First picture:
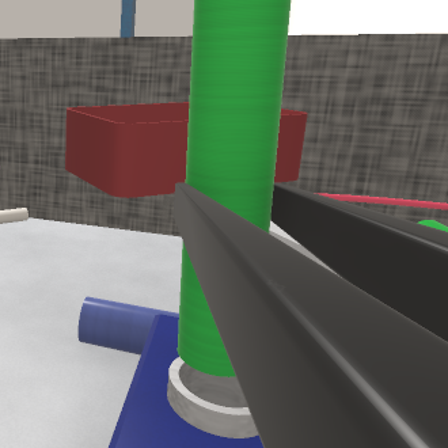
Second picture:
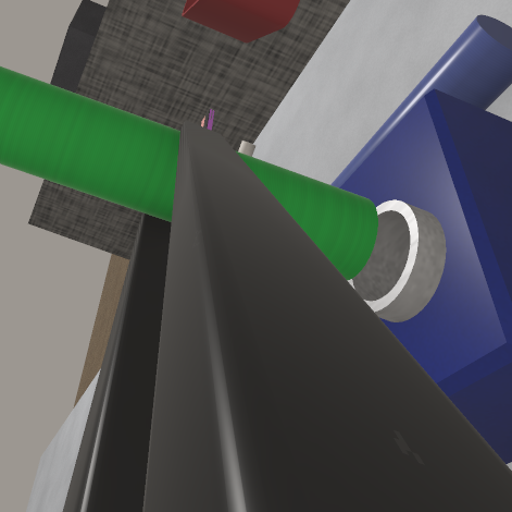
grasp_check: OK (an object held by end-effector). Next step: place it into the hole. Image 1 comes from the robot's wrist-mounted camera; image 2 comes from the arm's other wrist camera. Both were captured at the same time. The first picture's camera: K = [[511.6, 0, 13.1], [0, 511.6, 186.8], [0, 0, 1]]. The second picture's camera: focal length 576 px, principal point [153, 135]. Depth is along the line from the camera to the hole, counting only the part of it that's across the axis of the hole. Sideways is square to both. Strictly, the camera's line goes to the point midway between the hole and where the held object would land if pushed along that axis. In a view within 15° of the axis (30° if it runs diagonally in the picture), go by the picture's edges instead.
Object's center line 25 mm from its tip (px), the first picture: [222, 259]
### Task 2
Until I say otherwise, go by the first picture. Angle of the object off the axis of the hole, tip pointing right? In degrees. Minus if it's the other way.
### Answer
2.0
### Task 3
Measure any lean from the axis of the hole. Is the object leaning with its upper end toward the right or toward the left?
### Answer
Its upper end is leaning toward the left.
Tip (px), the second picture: [352, 238]
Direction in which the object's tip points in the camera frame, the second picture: [0.94, 0.33, 0.11]
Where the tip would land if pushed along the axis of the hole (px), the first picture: [214, 370]
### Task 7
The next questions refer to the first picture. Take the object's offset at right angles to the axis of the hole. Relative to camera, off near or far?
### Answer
Far
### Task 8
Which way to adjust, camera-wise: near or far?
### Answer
Near.
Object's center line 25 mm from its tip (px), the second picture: [243, 200]
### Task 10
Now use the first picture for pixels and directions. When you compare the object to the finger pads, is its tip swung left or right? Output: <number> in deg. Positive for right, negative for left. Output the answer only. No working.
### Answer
1.9
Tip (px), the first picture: [216, 354]
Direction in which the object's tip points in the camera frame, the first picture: [0.04, 0.97, 0.26]
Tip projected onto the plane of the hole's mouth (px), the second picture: [372, 246]
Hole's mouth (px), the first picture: [220, 380]
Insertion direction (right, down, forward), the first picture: [0.01, 0.96, 0.27]
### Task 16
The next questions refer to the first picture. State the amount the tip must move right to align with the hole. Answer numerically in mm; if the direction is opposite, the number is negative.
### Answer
1.7
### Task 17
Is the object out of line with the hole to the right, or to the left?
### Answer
left
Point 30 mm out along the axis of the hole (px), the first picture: [234, 264]
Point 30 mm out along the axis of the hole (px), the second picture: [247, 204]
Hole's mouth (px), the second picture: [379, 254]
